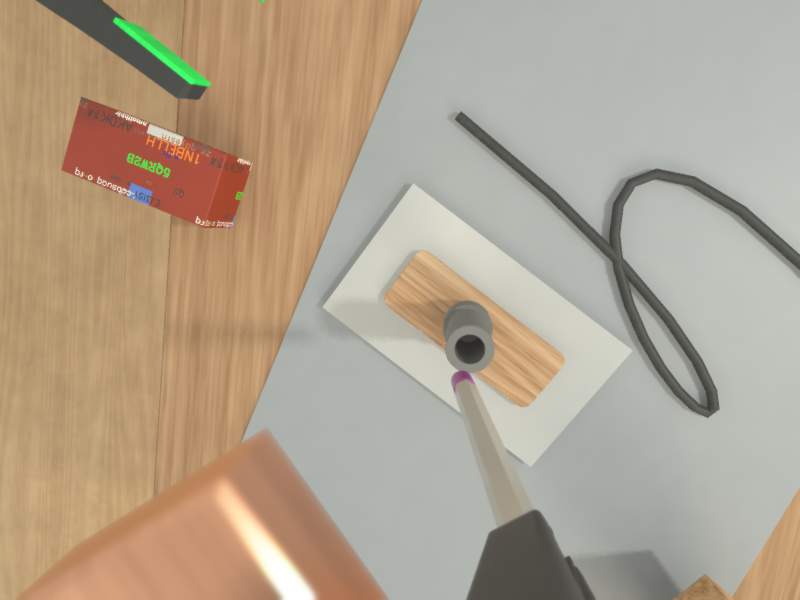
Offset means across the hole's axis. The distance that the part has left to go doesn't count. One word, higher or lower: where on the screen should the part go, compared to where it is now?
higher
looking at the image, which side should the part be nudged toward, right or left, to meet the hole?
right
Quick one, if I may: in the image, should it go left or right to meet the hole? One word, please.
right
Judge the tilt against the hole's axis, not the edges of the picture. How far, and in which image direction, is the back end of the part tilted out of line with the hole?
6° to the right
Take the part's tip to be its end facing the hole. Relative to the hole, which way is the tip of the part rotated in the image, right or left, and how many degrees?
Left, 6 degrees
